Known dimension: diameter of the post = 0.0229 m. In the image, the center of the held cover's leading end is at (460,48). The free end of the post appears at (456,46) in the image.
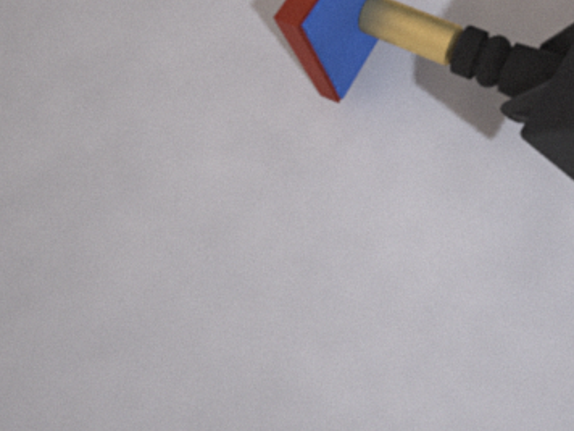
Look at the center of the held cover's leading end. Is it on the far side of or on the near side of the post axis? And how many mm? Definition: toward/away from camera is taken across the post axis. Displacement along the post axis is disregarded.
Can't tell exactly from this view: probably between 9 mm to the near side and 7 mm to the far side. I'd look again from closer, or from another side.
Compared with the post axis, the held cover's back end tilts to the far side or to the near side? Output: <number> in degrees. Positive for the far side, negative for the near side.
0
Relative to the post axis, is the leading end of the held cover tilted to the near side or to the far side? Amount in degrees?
0 degrees
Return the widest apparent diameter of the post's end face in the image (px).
37 px
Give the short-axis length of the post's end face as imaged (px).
8 px
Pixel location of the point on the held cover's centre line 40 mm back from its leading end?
(531,76)
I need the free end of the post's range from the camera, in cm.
29.4 cm
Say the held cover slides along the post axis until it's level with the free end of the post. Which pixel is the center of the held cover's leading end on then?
(456,46)
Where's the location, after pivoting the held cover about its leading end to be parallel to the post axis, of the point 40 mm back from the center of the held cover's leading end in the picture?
(531,76)
